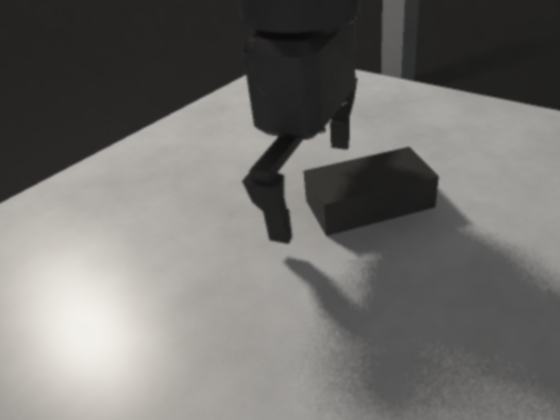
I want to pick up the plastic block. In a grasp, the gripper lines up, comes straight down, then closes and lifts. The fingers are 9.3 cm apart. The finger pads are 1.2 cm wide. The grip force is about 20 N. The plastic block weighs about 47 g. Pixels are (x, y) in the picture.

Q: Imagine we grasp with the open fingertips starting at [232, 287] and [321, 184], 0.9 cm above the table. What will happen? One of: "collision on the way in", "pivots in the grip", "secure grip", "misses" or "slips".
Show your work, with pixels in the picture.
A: Way in: a finger hits the plastic block at [329, 169].
Answer: collision on the way in
